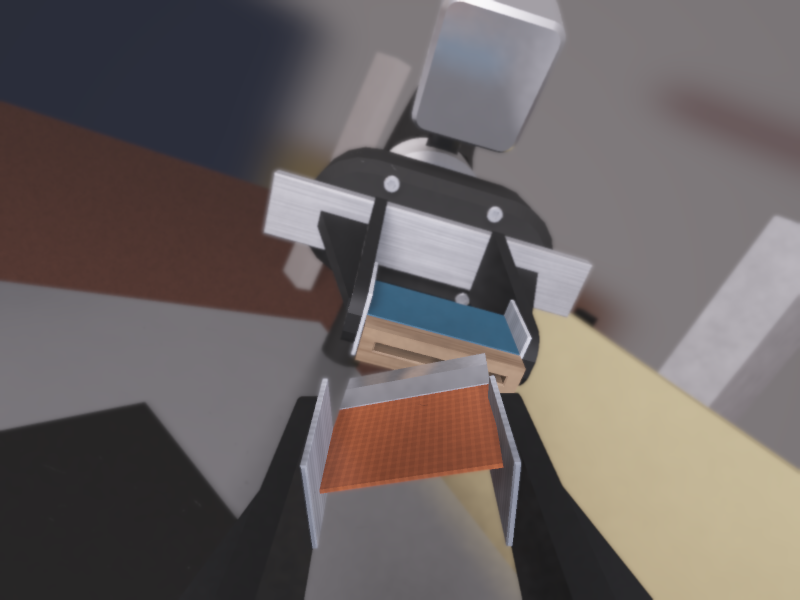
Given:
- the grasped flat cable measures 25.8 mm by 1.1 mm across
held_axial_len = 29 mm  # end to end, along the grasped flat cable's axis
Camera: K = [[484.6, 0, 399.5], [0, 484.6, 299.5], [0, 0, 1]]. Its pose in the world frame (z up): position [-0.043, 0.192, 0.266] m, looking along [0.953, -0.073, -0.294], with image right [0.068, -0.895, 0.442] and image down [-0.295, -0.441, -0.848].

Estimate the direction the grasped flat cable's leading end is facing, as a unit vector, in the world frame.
[1.00, 0.02, 0.08]

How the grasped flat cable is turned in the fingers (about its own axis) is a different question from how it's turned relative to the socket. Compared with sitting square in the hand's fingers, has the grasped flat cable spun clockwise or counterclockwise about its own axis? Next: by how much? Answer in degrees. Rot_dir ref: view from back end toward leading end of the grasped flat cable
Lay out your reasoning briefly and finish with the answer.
Across its leading end, its midline runs from [350, 380] to [485, 355]
Square in the fingers, that would run from [348, 366] to [486, 370]
So it's rolled about 13° counterclockwise
Final answer: Counterclockwise, 13°

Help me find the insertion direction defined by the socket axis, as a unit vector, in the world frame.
[0.99, 0.10, 0.09]

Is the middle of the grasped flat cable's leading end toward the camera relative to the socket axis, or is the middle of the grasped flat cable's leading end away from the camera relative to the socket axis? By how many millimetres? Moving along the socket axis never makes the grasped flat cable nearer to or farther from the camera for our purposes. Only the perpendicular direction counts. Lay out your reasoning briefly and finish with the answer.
Leading end at [416, 368], socket at [440, 364]
Gap along the axis ≈ 3.3 mm
Pushed straight in, it lands at [416, 359]
Its miss has a component of 6.6 px toward the camera
Scale that way ≈ 4.47 px/mm
Offset = 6.6 / 4.47 = 1.5 mm
Final answer: Toward, 1.5 mm

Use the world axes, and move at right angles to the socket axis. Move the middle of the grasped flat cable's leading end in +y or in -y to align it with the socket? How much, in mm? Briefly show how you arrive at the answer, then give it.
Move right ≈ 4.6 mm, along [0.04, -0.86, 0.51]
Move away from the camera ≈ 1.5 mm, along [0.13, -0.50, -0.86]
y: 4.6 × -0.86 + 1.5 × -0.5 = -4.7 mm
Final answer: -y, 4.7 mm

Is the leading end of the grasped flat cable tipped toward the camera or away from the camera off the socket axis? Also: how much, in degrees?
Away, 3°

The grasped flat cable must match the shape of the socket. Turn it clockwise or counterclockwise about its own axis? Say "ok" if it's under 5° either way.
Clockwise

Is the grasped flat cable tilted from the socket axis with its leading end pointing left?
No

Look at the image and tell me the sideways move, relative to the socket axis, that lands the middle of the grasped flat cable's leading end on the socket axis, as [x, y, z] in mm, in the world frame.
[0.4, -4.7, 1.1]

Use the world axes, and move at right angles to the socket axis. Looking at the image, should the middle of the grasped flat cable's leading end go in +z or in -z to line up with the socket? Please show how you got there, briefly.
Move right ≈ 4.6 mm, along [0.04, -0.86, 0.51]
Move away from the camera ≈ 1.5 mm, along [0.13, -0.50, -0.86]
z: 4.6 × 0.51 + 1.5 × -0.86 = 1.1 mm
Final answer: +z
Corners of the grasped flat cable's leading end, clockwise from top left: [349, 378], [484, 353], [486, 358], [351, 383]
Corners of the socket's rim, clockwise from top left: [375, 343], [506, 377], [503, 384], [373, 351]
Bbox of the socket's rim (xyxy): [373, 343, 506, 384]
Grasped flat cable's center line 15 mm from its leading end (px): [411, 416]
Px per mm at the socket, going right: 5.2
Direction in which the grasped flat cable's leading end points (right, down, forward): [0.09, -0.37, 0.92]
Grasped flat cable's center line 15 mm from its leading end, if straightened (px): [417, 420]
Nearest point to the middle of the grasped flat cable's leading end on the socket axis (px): [441, 373]
